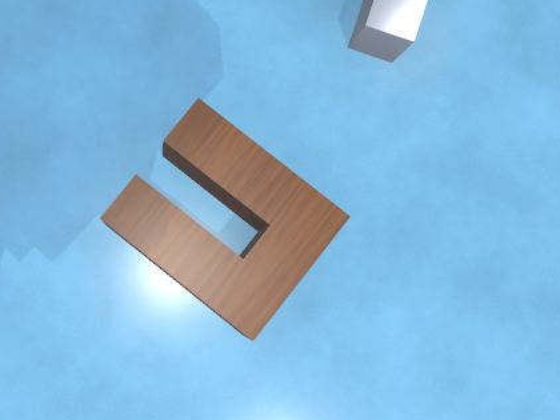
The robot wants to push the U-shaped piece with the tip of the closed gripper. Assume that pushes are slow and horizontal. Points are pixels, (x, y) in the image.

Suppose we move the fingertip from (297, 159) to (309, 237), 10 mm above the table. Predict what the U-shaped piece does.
It slides, and turns clockwise by about 20° (seen from above).
